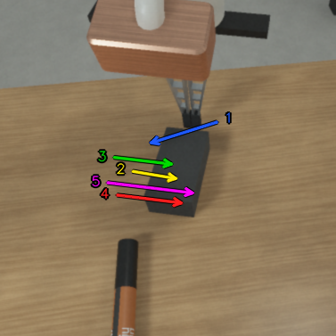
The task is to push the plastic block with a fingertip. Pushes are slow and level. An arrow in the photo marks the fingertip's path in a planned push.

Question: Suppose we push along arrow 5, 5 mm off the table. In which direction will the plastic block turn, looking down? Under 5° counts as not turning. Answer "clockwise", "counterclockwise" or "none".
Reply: counterclockwise

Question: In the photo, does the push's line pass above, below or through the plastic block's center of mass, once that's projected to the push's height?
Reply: Below it

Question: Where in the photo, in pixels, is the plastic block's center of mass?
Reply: [179, 170]
